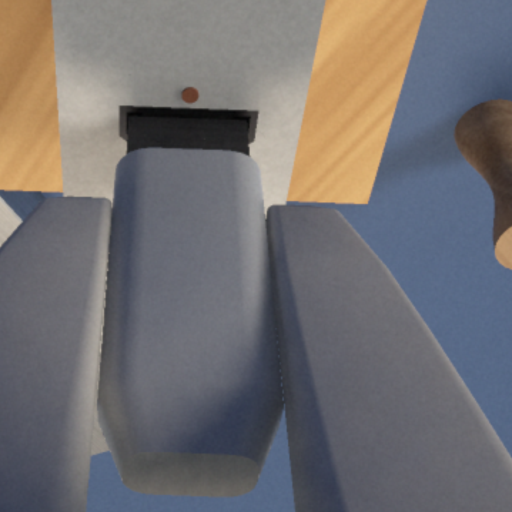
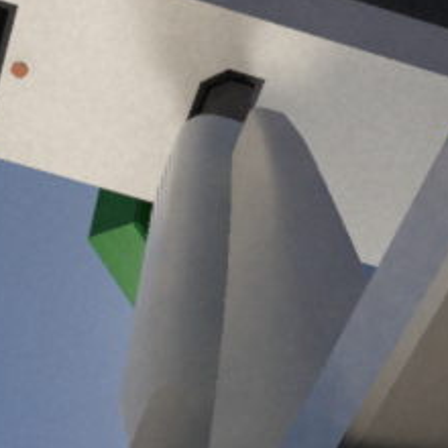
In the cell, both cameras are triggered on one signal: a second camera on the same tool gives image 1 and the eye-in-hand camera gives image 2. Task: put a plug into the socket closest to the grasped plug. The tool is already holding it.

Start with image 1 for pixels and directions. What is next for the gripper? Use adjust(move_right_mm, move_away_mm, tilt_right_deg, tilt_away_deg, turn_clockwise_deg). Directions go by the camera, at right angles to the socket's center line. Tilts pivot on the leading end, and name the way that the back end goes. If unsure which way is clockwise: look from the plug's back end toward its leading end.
adjust(0.1, 0.1, 0, 0, 0)
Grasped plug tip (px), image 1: (186, 132)
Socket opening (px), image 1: (187, 131)
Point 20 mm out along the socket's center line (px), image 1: (187, 249)
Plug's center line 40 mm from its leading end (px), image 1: (189, 412)
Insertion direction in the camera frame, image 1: [0.04, -0.73, 0.68]
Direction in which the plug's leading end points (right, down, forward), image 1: [0.03, -0.74, 0.68]
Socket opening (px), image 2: (214, 126)
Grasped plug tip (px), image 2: (215, 127)
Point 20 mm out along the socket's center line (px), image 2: (203, 235)
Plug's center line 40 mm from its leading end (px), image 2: (185, 378)
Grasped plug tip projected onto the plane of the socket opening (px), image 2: (215, 126)
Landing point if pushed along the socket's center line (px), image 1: (186, 131)

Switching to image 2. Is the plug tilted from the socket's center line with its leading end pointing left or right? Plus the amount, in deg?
Right, 0.5°
